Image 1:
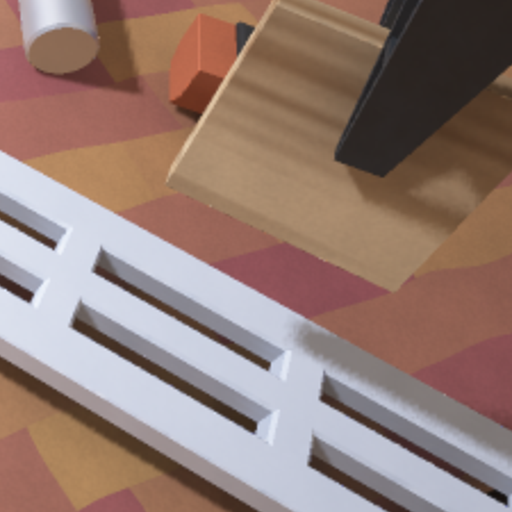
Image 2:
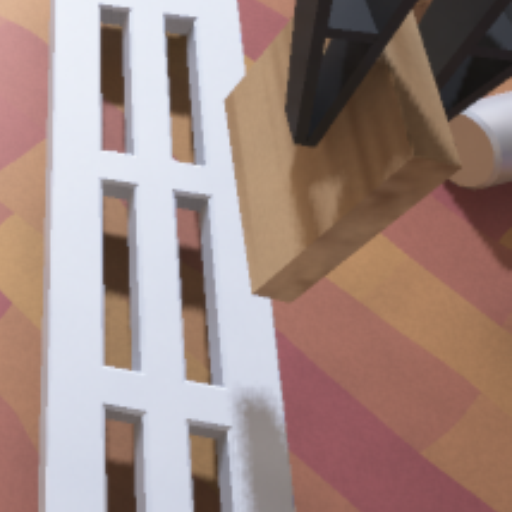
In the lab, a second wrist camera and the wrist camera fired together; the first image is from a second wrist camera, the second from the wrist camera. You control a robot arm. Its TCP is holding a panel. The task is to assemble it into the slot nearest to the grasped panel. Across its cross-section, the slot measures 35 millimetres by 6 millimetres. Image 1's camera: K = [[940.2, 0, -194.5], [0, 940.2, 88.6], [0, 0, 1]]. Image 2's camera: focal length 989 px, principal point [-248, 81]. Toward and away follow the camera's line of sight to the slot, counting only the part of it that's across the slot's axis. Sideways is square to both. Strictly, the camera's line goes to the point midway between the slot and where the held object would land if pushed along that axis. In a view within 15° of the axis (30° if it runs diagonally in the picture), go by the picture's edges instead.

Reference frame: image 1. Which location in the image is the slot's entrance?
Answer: [190, 309]
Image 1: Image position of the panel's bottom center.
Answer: [277, 226]
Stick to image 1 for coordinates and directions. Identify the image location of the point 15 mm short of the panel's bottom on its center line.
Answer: [329, 158]
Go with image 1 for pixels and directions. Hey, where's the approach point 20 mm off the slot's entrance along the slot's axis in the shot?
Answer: [250, 251]
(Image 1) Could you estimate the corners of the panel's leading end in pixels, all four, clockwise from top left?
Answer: [171, 165], [394, 269], [393, 293], [164, 186]
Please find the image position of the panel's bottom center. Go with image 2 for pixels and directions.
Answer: [254, 195]
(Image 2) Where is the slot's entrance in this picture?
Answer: [199, 283]
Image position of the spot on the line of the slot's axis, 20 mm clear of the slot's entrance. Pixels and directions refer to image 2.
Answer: [246, 232]
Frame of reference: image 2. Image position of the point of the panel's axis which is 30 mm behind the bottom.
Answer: [377, 71]
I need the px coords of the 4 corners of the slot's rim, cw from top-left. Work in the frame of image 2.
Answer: [176, 192], [209, 198], [225, 385], [187, 379]
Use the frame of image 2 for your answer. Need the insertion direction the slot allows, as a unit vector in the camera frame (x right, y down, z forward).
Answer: [0.00, 0.57, 0.82]
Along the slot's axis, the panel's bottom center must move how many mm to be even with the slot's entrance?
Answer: 30.2 mm
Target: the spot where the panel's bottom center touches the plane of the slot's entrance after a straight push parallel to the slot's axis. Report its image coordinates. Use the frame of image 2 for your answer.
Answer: [182, 276]
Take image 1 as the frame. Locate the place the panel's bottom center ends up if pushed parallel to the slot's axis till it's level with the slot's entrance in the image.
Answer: [182, 319]
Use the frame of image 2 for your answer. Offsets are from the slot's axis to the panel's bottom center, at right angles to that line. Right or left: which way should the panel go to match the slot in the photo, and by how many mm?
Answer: Right, 2.7 mm
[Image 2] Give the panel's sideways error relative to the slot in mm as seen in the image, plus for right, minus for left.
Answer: -2.7 mm
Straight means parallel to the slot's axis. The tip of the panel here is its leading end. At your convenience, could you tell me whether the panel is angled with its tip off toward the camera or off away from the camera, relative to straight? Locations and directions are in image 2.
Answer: Toward
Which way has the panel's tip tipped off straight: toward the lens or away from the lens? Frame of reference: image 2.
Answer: Toward the lens, by 7°.
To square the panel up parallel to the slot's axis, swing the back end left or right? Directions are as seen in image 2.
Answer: Left
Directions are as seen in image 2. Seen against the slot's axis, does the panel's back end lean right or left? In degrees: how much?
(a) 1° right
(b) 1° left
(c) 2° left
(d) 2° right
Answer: d
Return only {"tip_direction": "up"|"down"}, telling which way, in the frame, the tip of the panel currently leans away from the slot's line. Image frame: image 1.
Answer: {"tip_direction": "down"}
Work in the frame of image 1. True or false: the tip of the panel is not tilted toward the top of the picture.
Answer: True
